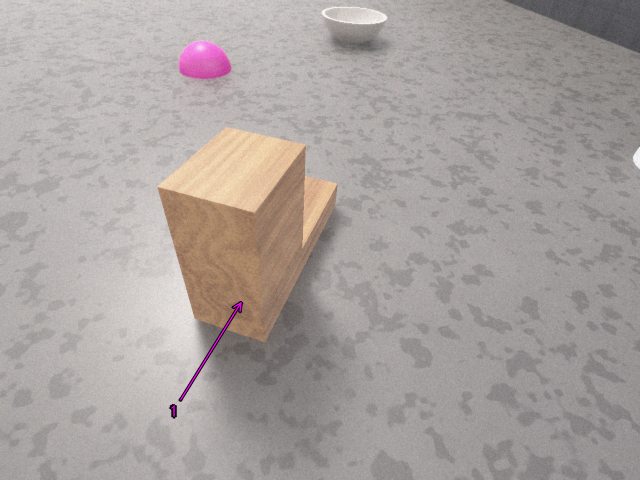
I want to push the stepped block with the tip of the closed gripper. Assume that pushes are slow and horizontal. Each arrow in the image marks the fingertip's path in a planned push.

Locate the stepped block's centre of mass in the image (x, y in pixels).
(259, 232)
